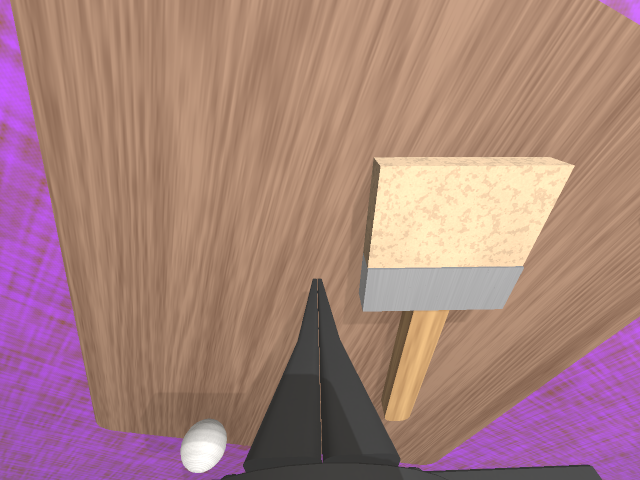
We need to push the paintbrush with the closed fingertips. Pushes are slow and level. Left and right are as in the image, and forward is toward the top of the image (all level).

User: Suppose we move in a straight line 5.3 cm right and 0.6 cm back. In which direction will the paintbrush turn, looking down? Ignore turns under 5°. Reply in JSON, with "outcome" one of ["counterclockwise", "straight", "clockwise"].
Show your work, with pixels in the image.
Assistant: The push goes from [317, 290] to [424, 297].
In the image, it goes mostly right.
The center of mass is at [429, 294].
The push's line passes through the center of mass.
Pushing right, through the center of mass, slides it with almost no turn.
Answer: {"outcome": "straight"}

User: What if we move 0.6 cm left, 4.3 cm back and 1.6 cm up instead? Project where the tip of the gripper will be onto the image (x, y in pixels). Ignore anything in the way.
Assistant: [306, 373]
